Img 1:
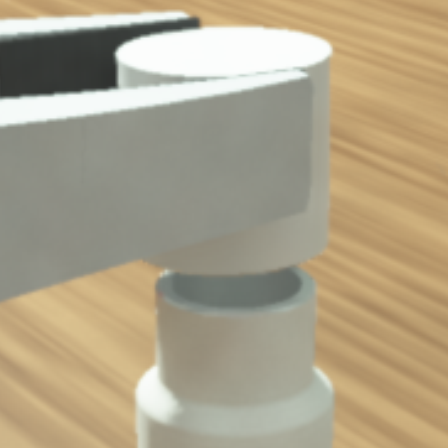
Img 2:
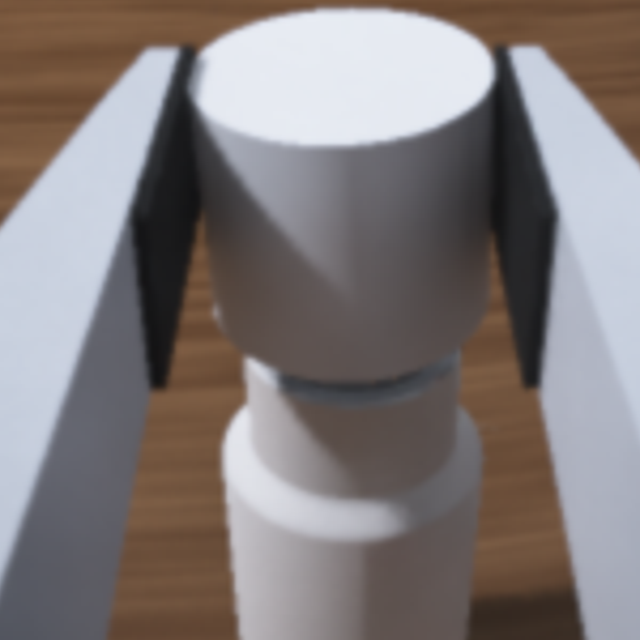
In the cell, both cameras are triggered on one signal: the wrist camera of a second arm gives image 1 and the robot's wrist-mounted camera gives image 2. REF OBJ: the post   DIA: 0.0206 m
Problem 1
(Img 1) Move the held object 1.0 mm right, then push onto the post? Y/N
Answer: Yes. It's already straight, so go ahead.
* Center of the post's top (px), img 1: [235, 282]
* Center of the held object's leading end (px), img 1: [228, 242]
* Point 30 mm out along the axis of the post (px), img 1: [237, 41]
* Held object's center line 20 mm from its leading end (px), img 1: [224, 79]
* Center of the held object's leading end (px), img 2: [351, 295]
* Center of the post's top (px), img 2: [353, 334]
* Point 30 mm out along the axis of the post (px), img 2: [353, 50]
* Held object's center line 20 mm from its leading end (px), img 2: [341, 105]
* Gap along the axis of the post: 5.4 mm
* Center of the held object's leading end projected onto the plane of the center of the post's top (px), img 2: [351, 341]
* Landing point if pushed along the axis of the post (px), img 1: [228, 283]
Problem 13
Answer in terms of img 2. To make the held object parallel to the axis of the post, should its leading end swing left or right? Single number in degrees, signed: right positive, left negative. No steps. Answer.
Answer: -2
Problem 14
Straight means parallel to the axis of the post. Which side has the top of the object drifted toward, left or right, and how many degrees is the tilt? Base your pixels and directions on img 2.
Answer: Left, 2°
